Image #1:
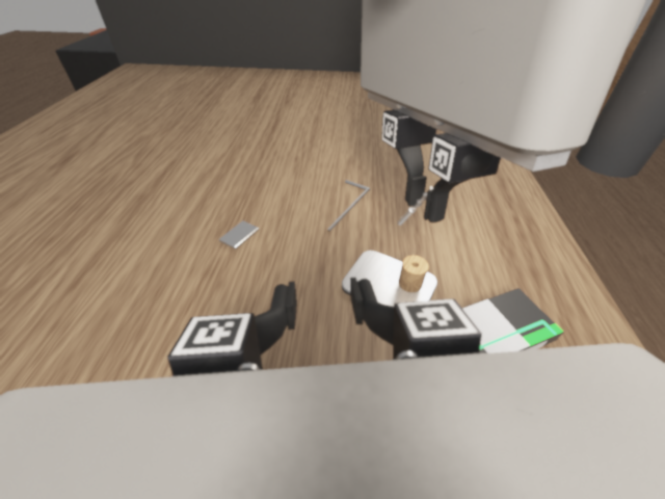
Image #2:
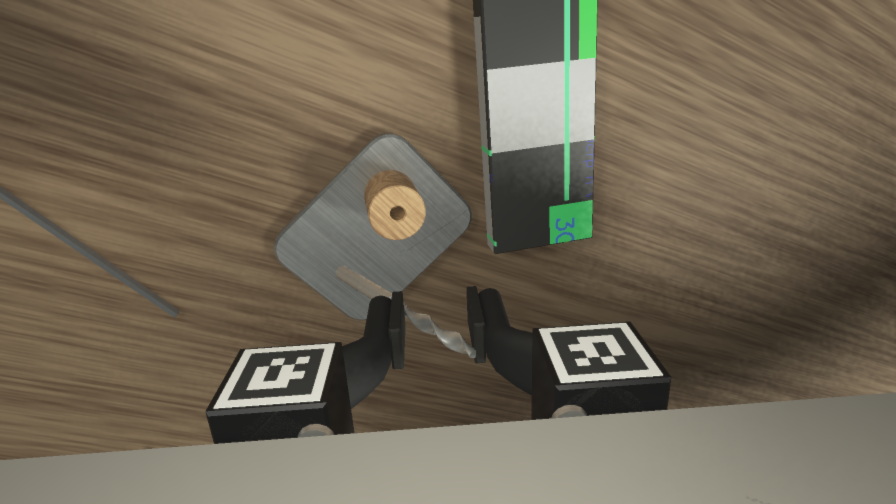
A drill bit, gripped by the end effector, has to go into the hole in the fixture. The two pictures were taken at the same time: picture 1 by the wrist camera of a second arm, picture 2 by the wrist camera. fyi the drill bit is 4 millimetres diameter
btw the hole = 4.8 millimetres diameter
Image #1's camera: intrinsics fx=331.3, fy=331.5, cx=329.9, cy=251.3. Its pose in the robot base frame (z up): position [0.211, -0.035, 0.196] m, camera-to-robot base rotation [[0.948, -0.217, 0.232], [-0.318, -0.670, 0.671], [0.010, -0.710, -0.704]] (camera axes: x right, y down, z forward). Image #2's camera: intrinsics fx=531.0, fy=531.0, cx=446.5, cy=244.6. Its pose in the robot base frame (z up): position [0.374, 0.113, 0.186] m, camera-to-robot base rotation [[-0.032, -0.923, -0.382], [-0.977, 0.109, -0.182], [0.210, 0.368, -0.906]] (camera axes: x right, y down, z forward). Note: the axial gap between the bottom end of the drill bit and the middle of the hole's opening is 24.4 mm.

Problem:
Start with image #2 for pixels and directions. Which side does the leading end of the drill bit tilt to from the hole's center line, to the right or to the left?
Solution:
left

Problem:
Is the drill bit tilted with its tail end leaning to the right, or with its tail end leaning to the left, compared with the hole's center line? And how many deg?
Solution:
30° right

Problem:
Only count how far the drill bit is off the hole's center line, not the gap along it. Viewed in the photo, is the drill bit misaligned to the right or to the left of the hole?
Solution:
Left

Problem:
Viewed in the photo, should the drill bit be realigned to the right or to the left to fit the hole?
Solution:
Right

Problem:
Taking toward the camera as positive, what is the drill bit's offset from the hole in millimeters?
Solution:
-4.5 mm

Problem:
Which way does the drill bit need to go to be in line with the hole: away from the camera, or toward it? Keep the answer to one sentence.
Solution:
It needs to go toward the camera.

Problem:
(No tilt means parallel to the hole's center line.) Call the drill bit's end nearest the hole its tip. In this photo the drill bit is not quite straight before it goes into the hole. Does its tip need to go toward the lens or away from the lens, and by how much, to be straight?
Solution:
Away from the lens, 7°
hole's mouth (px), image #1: [415, 264]
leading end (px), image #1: [399, 222]
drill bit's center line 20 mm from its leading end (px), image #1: [410, 211]
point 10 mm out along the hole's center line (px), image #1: [418, 254]
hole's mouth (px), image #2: [397, 213]
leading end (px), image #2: [341, 271]
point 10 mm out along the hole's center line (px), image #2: [401, 224]
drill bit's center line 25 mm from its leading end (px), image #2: [397, 306]
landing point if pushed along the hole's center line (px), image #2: [338, 239]
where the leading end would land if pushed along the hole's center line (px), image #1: [394, 248]

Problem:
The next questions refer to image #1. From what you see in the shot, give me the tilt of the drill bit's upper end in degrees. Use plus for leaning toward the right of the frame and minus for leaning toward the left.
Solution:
16°

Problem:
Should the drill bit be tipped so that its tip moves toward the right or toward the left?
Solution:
Its tip should move toward the right.
